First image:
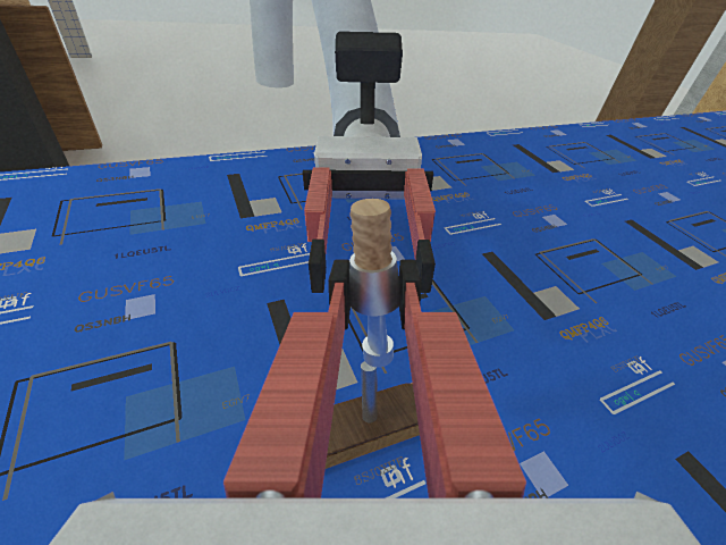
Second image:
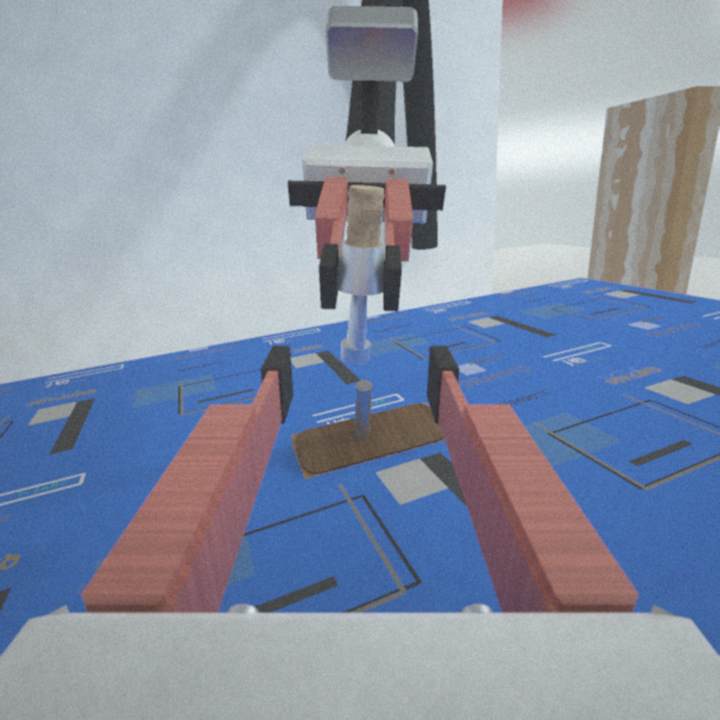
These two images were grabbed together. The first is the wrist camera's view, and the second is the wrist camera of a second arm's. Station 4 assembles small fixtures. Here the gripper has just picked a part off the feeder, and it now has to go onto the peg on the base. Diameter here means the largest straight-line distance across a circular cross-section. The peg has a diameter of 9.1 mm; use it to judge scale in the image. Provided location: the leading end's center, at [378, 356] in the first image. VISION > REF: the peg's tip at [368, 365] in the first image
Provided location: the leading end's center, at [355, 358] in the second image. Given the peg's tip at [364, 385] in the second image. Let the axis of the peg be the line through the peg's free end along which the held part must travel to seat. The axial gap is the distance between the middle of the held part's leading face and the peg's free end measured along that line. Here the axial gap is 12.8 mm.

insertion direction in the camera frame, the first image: [0.01, 0.90, 0.44]
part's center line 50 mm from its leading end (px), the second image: [361, 268]
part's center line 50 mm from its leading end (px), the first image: [374, 281]
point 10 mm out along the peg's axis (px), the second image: [364, 371]
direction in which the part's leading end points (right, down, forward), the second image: [-0.07, 0.88, 0.46]
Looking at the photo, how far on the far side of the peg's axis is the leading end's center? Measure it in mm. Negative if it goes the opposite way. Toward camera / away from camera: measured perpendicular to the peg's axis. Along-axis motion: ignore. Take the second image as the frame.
7.6
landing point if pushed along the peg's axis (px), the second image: [354, 376]
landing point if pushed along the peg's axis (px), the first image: [378, 374]
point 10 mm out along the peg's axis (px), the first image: [368, 351]
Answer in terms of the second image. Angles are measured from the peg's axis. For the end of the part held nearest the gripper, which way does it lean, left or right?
right
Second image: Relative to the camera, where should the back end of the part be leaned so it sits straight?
Toward the camera
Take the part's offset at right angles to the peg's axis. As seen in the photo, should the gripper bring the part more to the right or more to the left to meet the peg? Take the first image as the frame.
It should bring it more to the left.
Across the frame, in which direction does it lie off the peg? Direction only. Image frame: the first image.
right
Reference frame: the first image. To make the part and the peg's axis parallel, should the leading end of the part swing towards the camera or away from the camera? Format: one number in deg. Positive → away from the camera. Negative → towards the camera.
-10
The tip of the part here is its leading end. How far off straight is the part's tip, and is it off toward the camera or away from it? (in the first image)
10°, away from the camera
